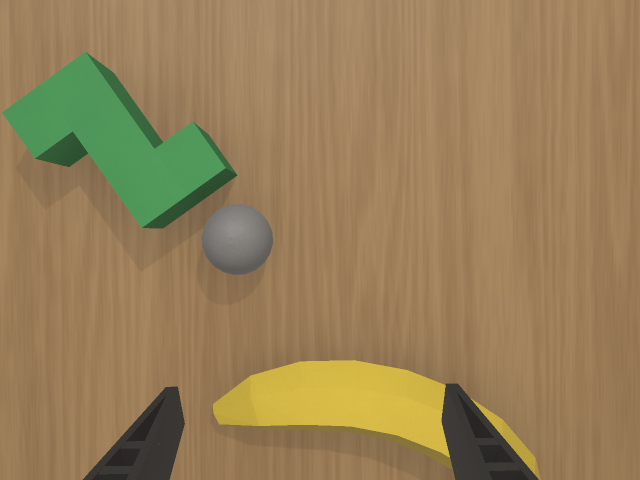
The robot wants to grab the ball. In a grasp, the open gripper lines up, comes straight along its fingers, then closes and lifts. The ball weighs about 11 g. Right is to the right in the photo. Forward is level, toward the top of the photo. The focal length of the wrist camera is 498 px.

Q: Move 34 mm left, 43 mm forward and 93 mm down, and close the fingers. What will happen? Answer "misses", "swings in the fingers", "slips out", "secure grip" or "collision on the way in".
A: slips out
